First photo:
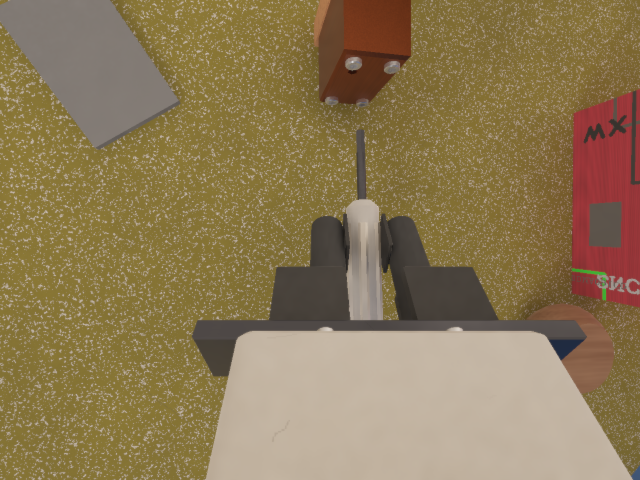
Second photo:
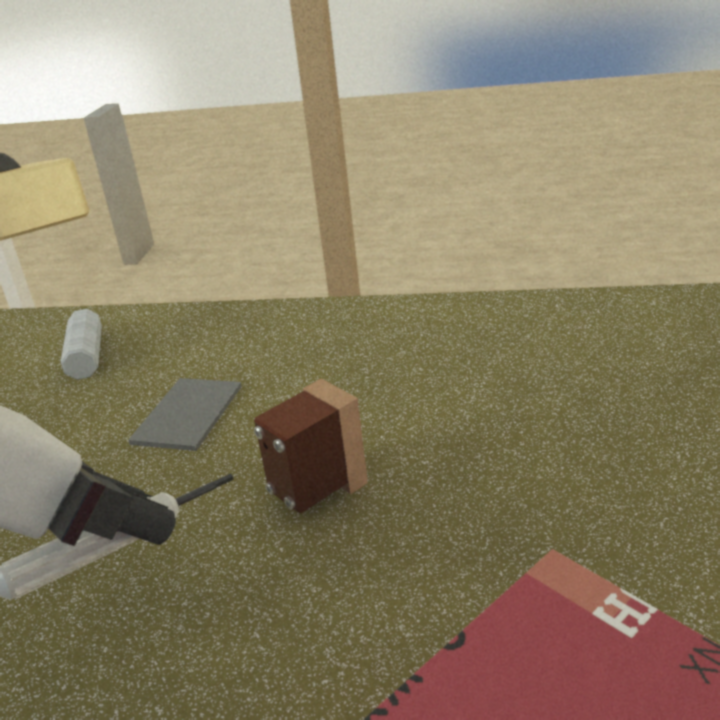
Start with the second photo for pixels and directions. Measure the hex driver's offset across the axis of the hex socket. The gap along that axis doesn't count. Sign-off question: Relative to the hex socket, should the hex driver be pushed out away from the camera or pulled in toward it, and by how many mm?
Out away from the camera, 1.3 mm

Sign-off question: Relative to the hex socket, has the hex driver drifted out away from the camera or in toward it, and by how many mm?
In toward the camera, 1.3 mm

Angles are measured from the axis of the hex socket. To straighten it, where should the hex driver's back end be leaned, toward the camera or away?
It should be leaned away from the camera.

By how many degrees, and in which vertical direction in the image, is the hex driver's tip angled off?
5° down

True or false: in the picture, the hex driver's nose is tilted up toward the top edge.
False

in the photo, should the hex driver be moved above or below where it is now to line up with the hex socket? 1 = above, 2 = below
1

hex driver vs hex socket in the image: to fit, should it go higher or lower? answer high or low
high
